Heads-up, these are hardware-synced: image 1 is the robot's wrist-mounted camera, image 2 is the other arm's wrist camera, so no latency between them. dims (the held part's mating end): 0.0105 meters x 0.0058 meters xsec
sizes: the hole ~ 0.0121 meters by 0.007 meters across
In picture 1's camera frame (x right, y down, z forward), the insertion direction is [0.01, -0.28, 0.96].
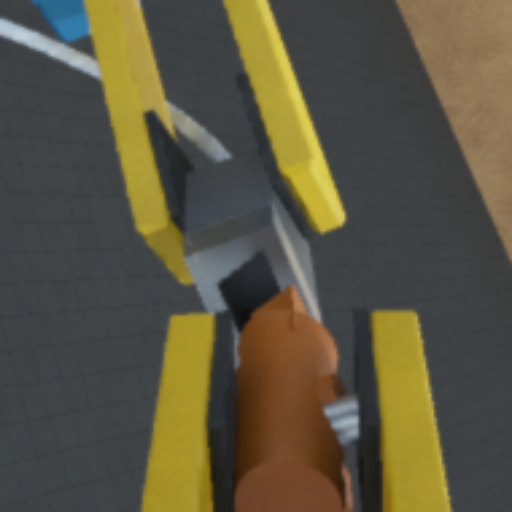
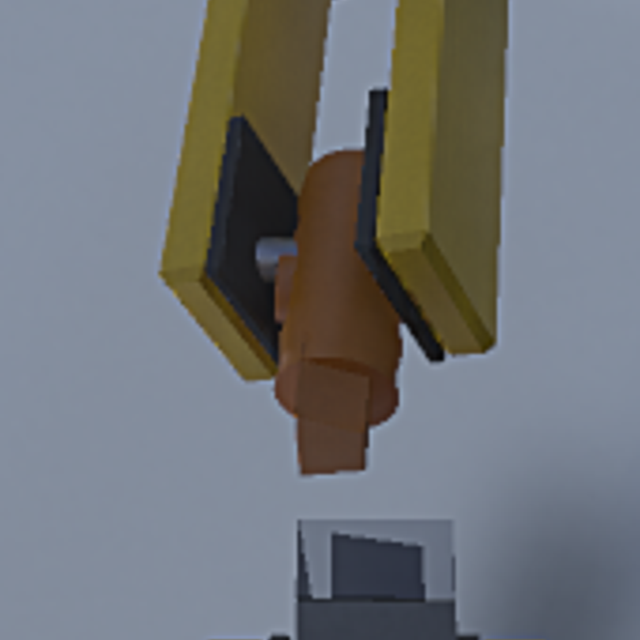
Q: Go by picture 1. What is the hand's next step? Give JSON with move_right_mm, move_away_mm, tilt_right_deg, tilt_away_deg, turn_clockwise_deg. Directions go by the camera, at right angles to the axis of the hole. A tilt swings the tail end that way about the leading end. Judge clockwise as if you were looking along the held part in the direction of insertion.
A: {"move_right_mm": -3.6, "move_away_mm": 2.2, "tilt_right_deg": 3, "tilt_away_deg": -3, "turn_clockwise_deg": 2}
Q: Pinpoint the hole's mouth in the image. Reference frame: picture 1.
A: (254, 299)
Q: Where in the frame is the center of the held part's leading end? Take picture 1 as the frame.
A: (287, 326)
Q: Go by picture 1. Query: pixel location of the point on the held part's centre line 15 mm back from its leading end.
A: (287, 414)
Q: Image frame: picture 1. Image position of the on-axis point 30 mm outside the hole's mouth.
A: (265, 460)
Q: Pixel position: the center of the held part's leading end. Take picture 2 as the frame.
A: (330, 450)
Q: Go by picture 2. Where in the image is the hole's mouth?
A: (379, 565)
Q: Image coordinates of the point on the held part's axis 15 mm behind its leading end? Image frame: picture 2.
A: (345, 302)
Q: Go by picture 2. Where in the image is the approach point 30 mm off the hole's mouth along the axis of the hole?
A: (379, 256)
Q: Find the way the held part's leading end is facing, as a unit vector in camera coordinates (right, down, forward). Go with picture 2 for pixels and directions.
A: [-0.14, 0.79, -0.60]
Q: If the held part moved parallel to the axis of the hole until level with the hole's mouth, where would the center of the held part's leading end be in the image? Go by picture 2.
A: (328, 559)
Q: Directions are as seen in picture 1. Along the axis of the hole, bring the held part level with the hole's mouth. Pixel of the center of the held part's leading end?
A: (282, 281)
